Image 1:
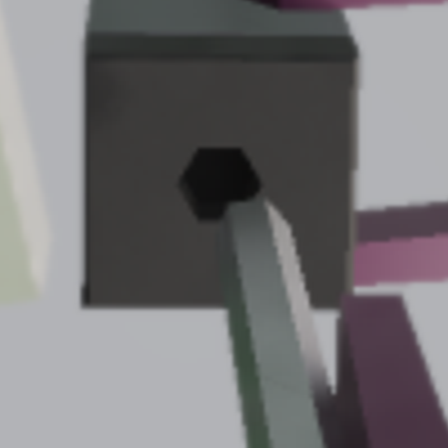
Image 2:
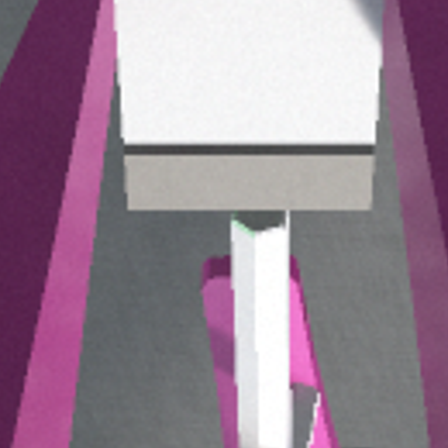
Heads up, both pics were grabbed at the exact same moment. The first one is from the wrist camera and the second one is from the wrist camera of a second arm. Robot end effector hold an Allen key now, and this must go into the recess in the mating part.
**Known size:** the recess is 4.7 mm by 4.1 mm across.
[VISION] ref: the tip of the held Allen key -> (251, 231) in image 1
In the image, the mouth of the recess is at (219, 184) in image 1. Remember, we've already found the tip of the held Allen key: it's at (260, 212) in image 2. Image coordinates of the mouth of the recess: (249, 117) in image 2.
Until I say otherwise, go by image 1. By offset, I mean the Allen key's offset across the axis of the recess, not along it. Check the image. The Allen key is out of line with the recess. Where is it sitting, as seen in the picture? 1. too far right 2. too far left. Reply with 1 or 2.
1

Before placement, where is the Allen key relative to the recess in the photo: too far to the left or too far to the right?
It's too far to the right.

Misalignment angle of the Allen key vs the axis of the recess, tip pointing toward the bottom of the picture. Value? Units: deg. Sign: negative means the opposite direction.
-1

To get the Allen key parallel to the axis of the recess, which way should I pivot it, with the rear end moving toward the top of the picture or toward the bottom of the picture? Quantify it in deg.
Up, 1 degree

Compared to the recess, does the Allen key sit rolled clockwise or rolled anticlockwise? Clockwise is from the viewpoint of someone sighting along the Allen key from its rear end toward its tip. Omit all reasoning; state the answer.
Anticlockwise

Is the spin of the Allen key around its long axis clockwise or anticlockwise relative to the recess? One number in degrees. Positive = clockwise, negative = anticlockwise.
-10

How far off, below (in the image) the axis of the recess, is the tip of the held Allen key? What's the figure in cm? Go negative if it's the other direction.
0.07

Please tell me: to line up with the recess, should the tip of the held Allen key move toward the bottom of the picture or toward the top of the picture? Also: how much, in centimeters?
Up, 0.07 cm
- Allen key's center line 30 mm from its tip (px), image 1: (289, 417)
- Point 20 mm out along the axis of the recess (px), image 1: (229, 279)
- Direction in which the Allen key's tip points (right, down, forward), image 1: [-0.03, -0.28, 0.96]
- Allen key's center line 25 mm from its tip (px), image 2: (264, 429)
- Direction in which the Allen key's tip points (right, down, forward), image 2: [-0.02, -0.73, -0.68]
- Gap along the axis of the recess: 0.77 cm
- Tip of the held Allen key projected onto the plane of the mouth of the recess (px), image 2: (260, 135)
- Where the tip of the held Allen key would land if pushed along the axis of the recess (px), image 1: (246, 197)

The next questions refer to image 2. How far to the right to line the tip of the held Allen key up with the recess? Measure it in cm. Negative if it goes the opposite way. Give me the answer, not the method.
-0.07

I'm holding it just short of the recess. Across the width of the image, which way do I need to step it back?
To the left.
